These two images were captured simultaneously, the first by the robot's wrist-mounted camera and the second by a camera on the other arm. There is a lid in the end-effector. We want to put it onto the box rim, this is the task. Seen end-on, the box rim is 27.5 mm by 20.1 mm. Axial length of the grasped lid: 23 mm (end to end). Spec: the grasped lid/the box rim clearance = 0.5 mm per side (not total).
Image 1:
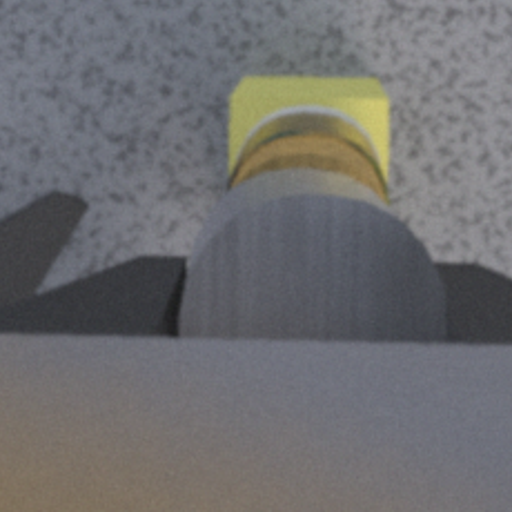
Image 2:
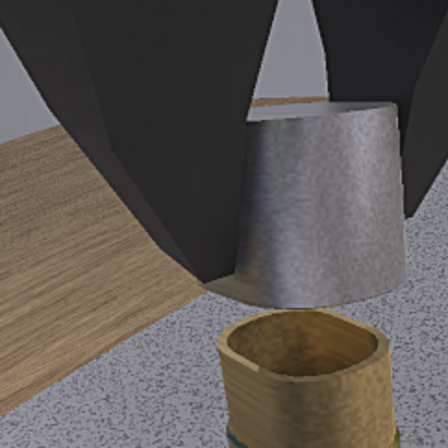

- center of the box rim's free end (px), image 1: (305, 271)
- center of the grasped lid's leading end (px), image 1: (299, 315)
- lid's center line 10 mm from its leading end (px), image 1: (304, 337)
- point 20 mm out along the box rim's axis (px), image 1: (303, 321)
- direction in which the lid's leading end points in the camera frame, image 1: [-0.08, 0.08, 0.99]
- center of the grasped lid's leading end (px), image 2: (298, 277)
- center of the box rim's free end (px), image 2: (300, 340)
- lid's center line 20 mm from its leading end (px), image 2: (285, 133)
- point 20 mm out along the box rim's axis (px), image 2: (284, 207)
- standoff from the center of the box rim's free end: 10.4 mm
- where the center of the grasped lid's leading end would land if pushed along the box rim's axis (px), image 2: (306, 345)
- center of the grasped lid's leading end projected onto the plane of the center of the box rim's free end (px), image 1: (300, 289)

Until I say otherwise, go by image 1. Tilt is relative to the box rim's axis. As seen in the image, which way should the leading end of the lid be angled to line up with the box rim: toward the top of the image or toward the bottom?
top

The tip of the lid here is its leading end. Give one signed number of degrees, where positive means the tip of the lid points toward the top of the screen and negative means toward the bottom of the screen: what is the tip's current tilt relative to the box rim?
-3

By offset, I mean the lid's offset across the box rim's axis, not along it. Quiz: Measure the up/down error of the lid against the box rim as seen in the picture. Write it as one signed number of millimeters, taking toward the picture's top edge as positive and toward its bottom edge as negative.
-2.1 mm

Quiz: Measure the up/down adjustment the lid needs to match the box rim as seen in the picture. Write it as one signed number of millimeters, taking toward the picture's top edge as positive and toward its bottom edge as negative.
+2.1 mm

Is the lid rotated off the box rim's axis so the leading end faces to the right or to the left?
left

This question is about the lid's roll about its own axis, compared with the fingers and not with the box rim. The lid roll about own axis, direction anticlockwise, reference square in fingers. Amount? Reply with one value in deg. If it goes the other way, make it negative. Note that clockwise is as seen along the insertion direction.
0

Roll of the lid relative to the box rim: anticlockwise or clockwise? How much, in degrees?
clockwise, 1°
